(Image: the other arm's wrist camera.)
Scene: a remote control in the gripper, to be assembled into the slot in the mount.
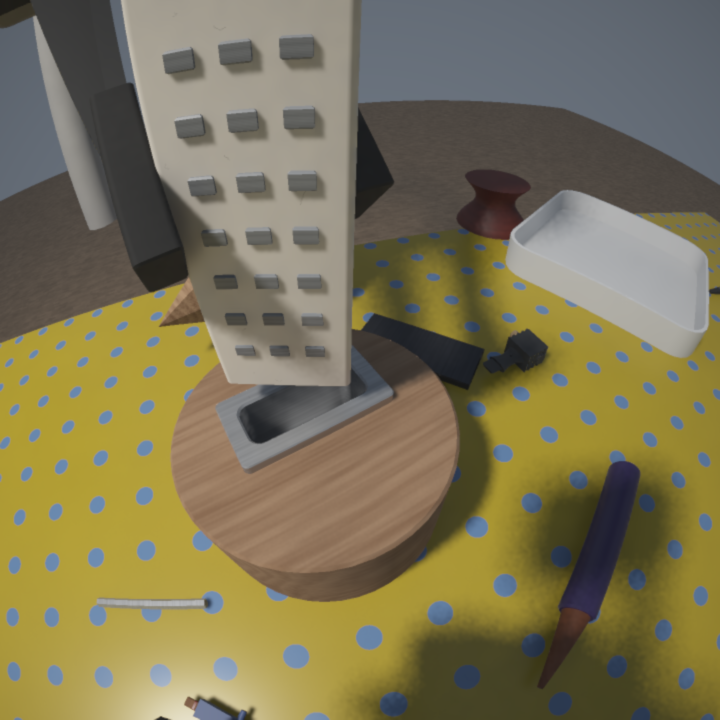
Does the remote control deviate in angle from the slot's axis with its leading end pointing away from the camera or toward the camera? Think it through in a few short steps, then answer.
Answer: If it were straight, the remote control would be seen about 44° from end-on
It's seen about 37° from end-on
Its rear end leans 44 - 37 = 7° toward the camera, so its leading end points away from the camera
=> away
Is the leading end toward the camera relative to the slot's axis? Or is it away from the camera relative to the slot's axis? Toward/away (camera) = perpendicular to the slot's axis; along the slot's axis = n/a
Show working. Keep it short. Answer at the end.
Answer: Leading end at [289, 369], slot at [302, 399]
Gap along the axis ≈ 11.7 mm
Pushed straight in, it lands at [295, 393]
Its miss has a component of 6.9 px away from the camera
Scale that way ≈ 2.37 px/mm
Offset = 6.9 / 2.37 = 2.9 mm
=> away
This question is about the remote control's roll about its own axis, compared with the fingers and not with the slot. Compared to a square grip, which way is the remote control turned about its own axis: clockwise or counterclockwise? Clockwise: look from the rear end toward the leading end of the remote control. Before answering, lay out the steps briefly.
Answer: Across its leading end, its midline runs from [232, 368] to [348, 370]
Square in the fingers, that would run from [235, 394] to [340, 346]
So it's rolled about 32° clockwise
=> clockwise
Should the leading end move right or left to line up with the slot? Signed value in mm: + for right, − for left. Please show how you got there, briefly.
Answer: Leading end at [289, 369], slot at [302, 399]
Gap along the axis ≈ 11.7 mm
Pushed straight in, it lands at [295, 393]
Its miss has a component of 5.5 px left
Scale that way ≈ 3.09 px/mm
Offset = 5.5 / 3.09 = 1.8 mm
=> 1.8
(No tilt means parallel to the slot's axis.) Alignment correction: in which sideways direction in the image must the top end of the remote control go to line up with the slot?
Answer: Left
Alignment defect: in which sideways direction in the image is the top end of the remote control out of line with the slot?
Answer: Right
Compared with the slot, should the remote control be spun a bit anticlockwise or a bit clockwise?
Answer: anticlockwise
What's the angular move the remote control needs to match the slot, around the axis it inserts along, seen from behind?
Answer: 32 degrees counterclockwise
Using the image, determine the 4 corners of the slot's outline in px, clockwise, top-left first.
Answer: [235, 409], [344, 358], [370, 388], [253, 446]
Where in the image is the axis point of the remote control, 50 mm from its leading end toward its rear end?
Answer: [266, 230]
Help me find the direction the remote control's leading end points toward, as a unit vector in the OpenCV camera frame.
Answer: [-0.03, 0.61, 0.80]
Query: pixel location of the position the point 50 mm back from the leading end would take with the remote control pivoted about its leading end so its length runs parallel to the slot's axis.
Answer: [257, 218]
